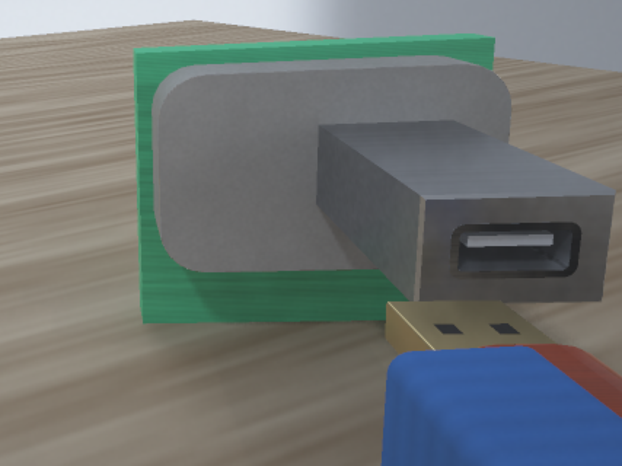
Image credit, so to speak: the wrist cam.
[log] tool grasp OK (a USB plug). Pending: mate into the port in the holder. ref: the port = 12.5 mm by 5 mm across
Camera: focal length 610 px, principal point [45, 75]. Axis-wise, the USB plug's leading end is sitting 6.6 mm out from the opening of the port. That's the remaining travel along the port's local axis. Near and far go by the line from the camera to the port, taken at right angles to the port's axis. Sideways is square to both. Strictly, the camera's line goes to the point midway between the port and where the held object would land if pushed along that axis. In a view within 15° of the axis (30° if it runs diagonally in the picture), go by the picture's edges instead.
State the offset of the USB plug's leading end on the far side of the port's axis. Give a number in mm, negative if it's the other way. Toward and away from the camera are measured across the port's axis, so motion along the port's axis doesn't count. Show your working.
Tip at [441, 319], port at [514, 250]
Gap along the axis ≈ 6.6 mm
Pushed straight in, it lands at [409, 287]
Its miss has a component of 46.0 px closer to the camera
Scale that way ≈ 8.0 px/mm
Offset = 46.0 / 8.0 = 5.8 mm
=> -5.8
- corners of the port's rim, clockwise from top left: [460, 232], [572, 229], [568, 269], [457, 271]
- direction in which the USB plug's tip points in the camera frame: [0.06, -0.15, 0.99]
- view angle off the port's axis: 41°
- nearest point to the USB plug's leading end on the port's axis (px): [557, 279]
